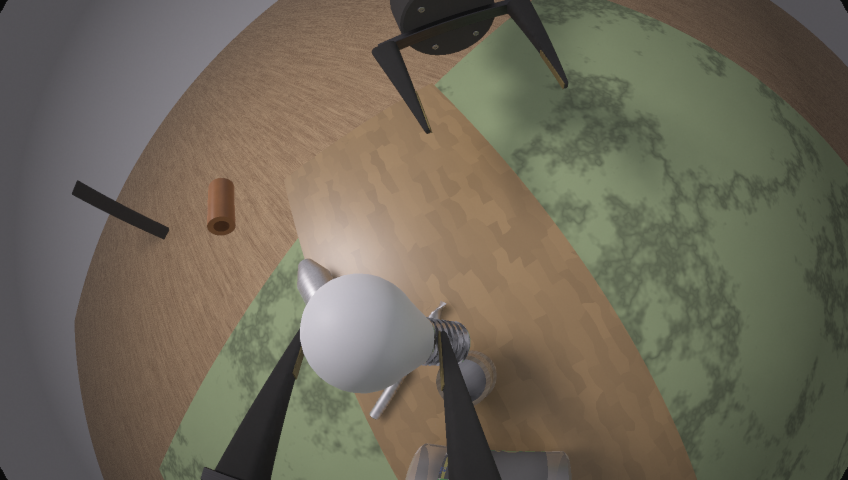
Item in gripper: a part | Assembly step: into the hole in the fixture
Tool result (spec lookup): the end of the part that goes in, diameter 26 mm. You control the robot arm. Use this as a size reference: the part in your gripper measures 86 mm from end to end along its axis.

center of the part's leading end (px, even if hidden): (455, 343)
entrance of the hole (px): (462, 381)
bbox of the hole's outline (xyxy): [440, 359, 485, 403]
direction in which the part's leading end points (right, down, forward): [0.79, 0.27, 0.54]
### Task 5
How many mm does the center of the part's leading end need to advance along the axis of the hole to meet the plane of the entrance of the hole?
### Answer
Can't tell exactly from nearly end-on: roughly 3 to 23 mm. A side view would settle it.
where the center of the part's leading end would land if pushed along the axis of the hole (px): (458, 343)
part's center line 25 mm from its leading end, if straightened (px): (445, 343)
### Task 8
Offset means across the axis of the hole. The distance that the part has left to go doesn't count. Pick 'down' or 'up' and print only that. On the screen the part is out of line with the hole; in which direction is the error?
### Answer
up
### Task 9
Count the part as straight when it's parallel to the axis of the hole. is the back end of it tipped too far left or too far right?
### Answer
left
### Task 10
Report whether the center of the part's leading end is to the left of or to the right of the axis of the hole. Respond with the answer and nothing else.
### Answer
left
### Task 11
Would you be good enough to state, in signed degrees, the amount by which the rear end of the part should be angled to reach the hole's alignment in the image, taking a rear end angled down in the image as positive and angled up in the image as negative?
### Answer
+4°
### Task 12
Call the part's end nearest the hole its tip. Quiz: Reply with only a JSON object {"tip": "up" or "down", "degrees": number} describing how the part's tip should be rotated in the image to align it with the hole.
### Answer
{"tip": "up", "degrees": 4}
